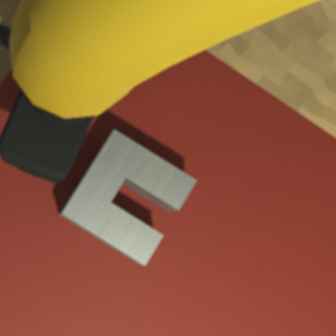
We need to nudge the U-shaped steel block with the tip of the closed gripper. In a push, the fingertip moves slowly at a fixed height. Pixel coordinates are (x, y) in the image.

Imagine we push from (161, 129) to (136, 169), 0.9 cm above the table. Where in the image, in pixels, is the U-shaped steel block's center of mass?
(122, 196)

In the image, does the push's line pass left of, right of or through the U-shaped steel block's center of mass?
Through it

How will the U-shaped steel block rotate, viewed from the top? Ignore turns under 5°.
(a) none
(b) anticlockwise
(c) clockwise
a
